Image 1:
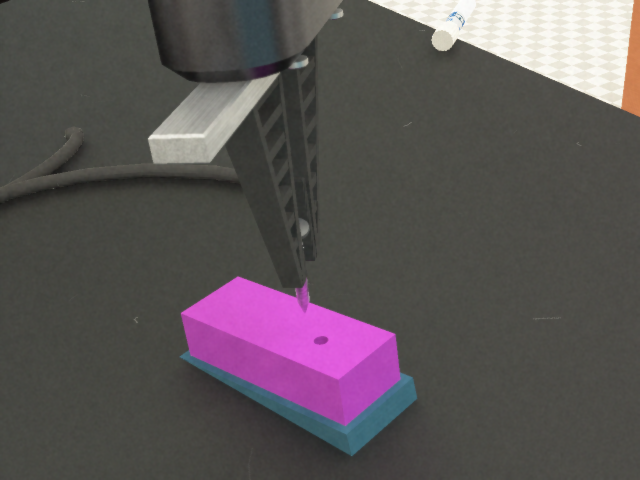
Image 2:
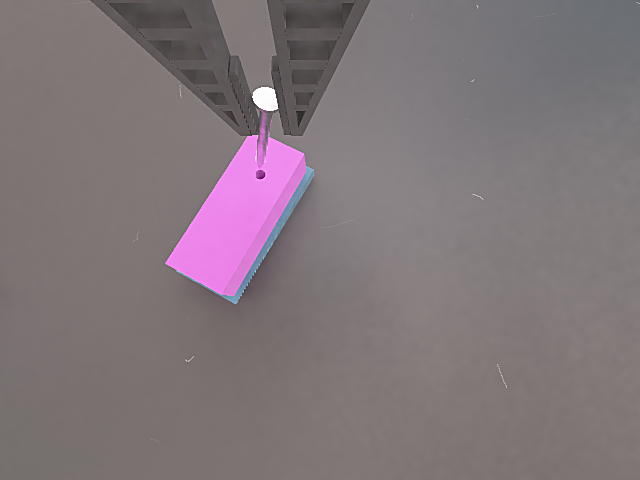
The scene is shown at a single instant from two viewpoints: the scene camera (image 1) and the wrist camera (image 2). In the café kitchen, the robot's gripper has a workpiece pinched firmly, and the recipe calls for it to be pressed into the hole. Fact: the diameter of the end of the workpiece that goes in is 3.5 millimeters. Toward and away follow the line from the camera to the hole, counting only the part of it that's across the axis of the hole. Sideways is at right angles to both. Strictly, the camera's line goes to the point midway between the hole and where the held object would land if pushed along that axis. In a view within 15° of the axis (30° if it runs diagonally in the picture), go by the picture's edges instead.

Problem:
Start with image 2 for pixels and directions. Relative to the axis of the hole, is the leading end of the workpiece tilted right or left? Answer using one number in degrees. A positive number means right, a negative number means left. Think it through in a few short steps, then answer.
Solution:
Leading end at (259, 168)
30 mm back along its center line: (266, 105)
If it were straight, that would be at (236, 114)
The difference has a component of 31.9 px right
At about 3.79 px/mm, that's 31.9 / 3.79 = 8.4 mm
Its back end leans asin(8.4 / 30) = 16° that way, so its leading end points left
=> -16

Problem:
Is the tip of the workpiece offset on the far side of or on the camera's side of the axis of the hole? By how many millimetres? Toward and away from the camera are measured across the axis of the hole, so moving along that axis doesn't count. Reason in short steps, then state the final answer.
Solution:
Image 2: leading end at (259, 168), hole at (260, 174)
Image 1: leading end at (304, 312), hole at (321, 340)
Let g be the gap along the axis, d the offset away from image 2's camera, and s the offset to the right in image 2
s ≈ 0.8 mm
In image 2 it looks 2.1 mm out along the axis: 0.47 g + 0.88 d - 0.01 s = 2.1
In image 1 it looks 8.2 mm out along the axis: 0.83 g + 0.05 d - 0.55 s = 8.2
Solving: g = 10.6 mm, d = -3.3 mm
=> 3.3 mm to the camera's side
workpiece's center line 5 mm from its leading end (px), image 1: (303, 300)
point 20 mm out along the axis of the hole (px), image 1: (311, 279)
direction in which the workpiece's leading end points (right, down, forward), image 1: [0.07, 0.71, 0.70]
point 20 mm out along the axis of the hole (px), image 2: (247, 147)
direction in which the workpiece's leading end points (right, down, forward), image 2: [-0.26, 0.33, 0.91]
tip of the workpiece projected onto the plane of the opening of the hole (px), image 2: (265, 180)
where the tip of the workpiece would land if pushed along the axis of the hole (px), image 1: (310, 344)

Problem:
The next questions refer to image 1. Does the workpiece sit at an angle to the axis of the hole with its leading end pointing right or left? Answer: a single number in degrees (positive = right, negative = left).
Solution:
-1
